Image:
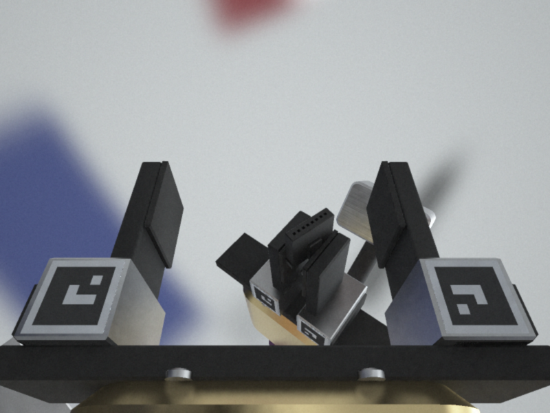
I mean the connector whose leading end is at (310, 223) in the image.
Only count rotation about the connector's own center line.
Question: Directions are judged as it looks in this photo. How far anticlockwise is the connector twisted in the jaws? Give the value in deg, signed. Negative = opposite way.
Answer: -15.4
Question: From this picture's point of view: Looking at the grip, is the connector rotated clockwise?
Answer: Yes
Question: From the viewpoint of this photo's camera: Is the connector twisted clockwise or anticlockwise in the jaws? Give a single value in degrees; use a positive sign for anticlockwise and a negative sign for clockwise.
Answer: -15.4
